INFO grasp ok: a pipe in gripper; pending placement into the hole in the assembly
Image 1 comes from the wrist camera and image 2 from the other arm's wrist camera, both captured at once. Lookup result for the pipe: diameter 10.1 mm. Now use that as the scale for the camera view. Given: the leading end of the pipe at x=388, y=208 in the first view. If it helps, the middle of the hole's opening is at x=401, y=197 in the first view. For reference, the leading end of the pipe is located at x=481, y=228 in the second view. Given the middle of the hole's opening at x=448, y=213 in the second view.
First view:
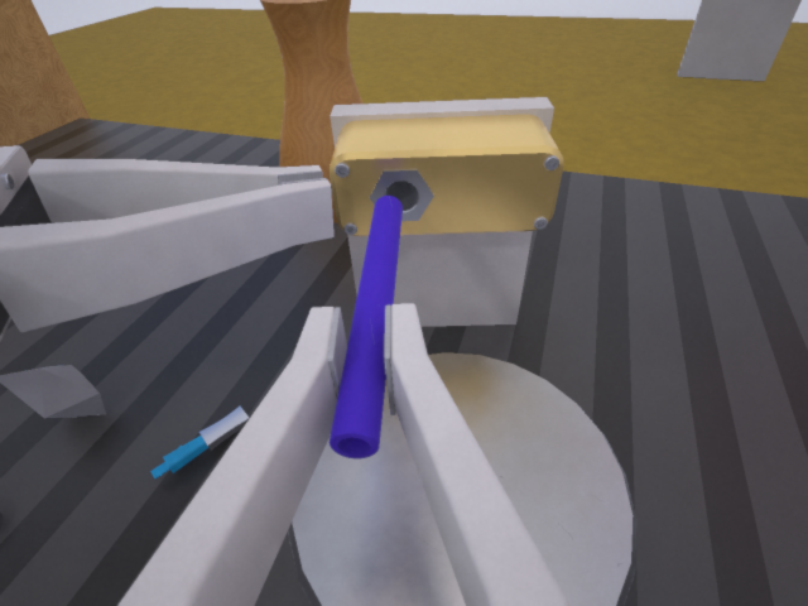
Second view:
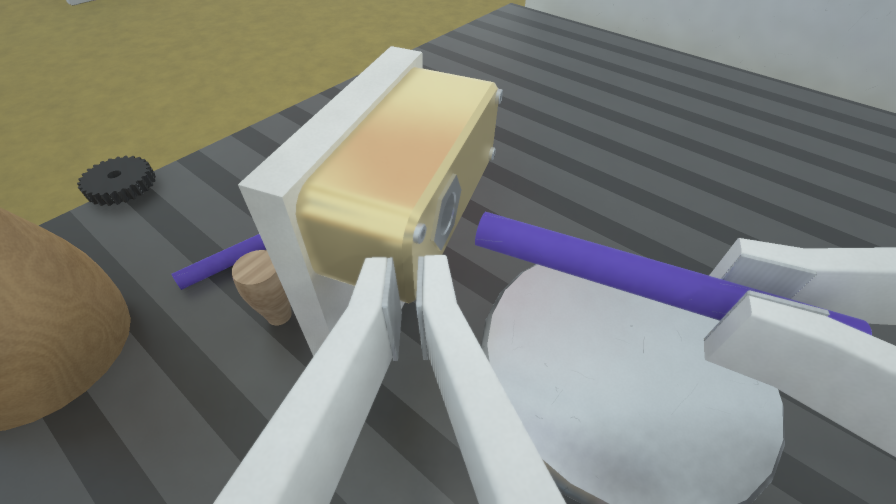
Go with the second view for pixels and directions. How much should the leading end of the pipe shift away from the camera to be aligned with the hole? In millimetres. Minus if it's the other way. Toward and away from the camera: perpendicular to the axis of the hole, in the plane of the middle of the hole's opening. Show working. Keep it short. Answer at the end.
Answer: The second view: tip at x=481, y=228, hole at x=448, y=213
The first view: tip at x=388, y=208, hole at x=401, y=197
Let g be the gap along the axis, d the offset away from the second view's camera, and s the offset downward in the second view
s ≈ 1.7 mm
In the second view it looks 10.1 mm out along the axis: 0.97 g + 0.23 d = 10.1
In the first view it looks -4.6 mm across the axis (right is positive): 0.75 d - 0.66 s = -4.6
Solving: g = 11.5 mm, d = -4.6 mm
=> 4.6

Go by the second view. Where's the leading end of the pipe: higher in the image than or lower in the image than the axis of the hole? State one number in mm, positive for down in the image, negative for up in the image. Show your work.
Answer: Tip at x=481, y=228, hole at x=448, y=213
Gap along the axis ≈ 11.5 mm
Pushed straight in, it lands at x=443, y=218
Its miss has a component of 5.7 px down in the image
Scale that way ≈ 3.36 px/mm
Offset = 5.7 / 3.36 = 1.7 mm
=> 1.7

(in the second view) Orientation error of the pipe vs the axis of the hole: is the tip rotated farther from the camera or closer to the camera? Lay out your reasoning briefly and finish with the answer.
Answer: Tip at x=481, y=228
50 mm back along its center line: x=663, y=282
If it were straight, that would be at x=662, y=277
The difference has a component of 1.9 px closer to the camera
At about 1.08 px/mm, that's 1.9 / 1.08 = 1.8 mm
Its back end leans asin(1.8 / 50) = 2° that way, so its tip points farther from the camera
=> farther
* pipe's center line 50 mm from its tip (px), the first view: x=374, y=302
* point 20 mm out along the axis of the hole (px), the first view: x=401, y=226
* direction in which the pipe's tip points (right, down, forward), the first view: [0.04, -0.66, 0.75]
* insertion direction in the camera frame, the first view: [0.00, -0.67, 0.74]
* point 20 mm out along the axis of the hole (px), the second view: x=512, y=231
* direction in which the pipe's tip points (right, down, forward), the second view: [-0.92, -0.29, 0.24]
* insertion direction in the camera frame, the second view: [-0.94, -0.27, 0.21]
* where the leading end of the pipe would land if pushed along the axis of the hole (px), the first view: x=389, y=192

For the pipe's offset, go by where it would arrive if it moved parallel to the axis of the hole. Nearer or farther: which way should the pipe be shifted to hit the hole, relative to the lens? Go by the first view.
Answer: Farther
